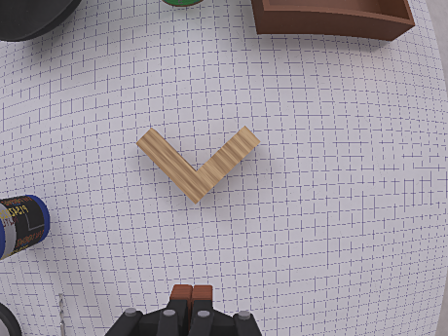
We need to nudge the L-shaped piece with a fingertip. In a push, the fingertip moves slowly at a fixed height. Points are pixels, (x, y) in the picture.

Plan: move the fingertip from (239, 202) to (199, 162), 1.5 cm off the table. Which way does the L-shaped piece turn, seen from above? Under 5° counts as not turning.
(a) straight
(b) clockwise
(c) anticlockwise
a
